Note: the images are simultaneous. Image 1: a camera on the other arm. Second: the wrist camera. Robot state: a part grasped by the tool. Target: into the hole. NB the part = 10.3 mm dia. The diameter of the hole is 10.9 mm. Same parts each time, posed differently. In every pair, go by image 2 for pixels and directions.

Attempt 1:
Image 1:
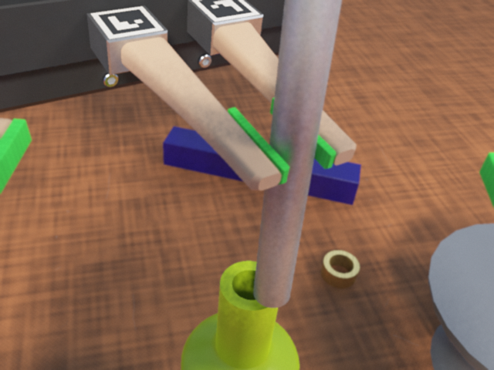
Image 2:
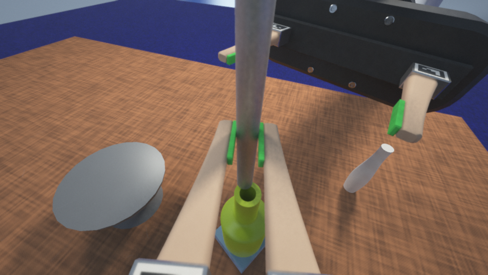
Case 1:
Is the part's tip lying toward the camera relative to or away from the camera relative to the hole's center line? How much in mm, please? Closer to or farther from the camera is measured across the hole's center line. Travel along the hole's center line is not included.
away, 6.6 mm
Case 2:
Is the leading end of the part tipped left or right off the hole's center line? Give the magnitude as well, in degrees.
0°
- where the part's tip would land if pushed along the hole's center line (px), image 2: (244, 183)
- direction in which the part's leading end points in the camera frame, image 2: [-0.02, 0.65, 0.76]
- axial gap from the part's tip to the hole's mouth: 2.4 mm

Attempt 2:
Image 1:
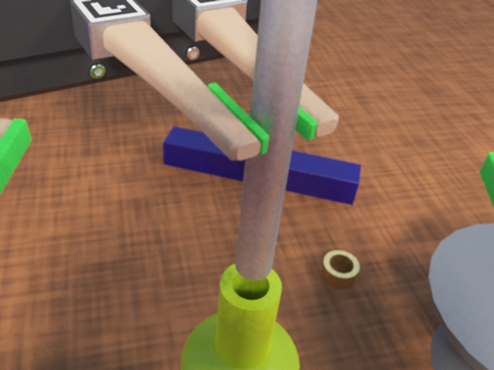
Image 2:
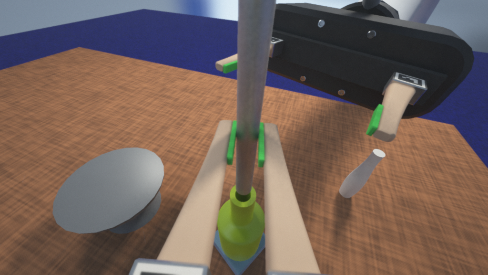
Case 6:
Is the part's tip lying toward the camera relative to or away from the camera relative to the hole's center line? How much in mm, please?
0.0 mm
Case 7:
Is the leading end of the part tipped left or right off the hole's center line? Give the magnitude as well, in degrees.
0°
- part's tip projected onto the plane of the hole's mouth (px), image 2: (243, 194)
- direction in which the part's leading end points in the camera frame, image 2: [-0.04, 0.72, 0.69]
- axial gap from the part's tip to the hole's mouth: 8.5 mm

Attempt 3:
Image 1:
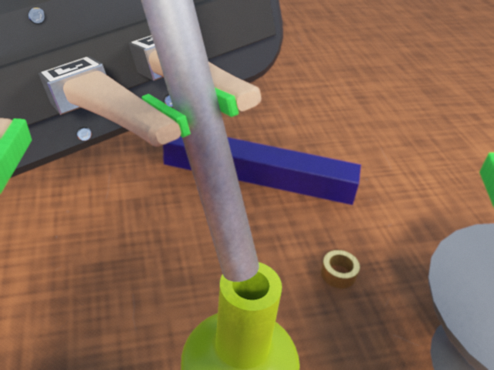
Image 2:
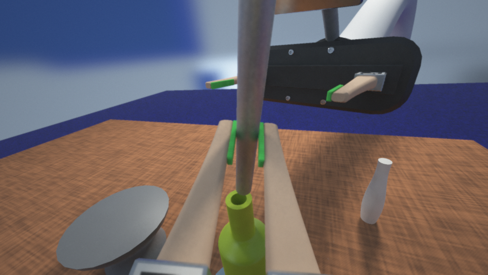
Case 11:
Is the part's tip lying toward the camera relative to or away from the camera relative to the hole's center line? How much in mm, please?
toward, 0.8 mm
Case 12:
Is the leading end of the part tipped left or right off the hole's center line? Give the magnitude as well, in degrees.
left, 5°
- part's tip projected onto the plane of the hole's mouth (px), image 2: (244, 198)
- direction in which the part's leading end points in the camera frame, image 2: [-0.04, 0.72, 0.69]
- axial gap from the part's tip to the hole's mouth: 9.2 mm

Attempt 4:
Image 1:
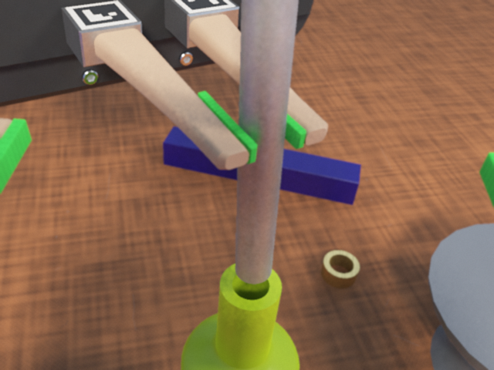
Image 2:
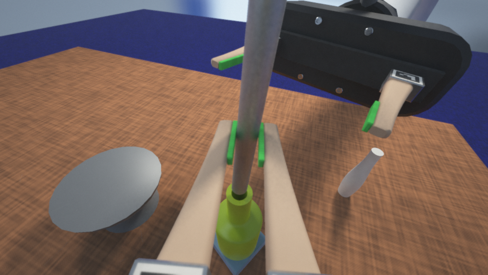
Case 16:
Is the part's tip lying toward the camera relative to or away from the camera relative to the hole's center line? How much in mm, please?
0.0 mm
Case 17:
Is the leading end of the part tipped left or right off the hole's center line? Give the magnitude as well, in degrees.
left, 3°
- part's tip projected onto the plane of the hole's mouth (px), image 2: (239, 192)
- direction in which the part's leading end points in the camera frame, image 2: [-0.10, 0.71, 0.69]
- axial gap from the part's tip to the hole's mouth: 6.9 mm

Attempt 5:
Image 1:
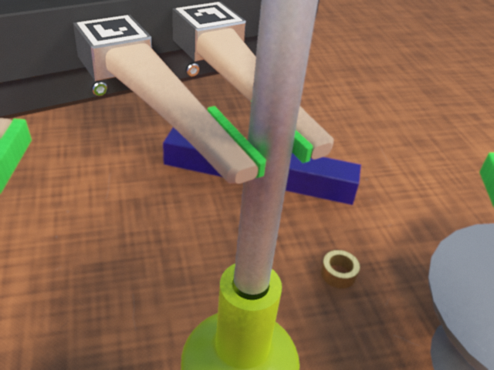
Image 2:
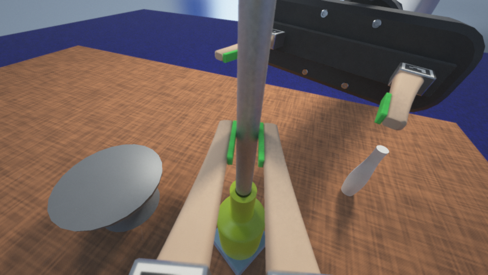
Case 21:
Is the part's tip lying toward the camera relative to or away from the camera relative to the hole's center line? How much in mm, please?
0.0 mm
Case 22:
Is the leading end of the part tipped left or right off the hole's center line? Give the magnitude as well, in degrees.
0°
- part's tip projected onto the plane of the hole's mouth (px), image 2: (243, 189)
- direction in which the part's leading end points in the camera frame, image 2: [-0.04, 0.72, 0.69]
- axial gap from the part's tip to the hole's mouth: 2.3 mm
